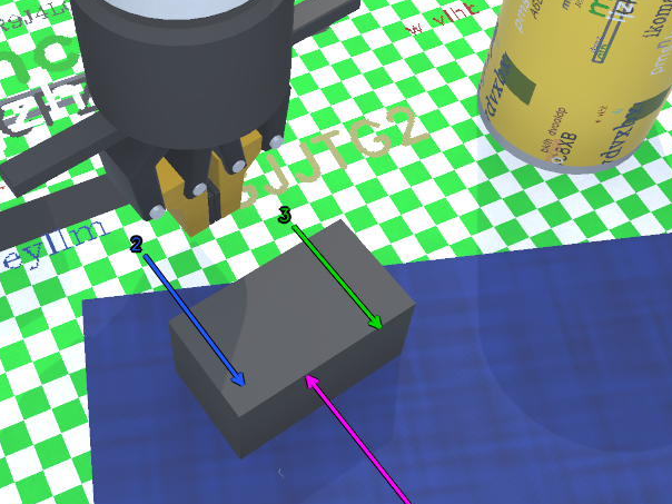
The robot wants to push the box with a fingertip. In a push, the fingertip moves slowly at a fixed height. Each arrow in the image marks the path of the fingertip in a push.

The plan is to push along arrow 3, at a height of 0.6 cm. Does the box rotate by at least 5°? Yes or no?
Yes
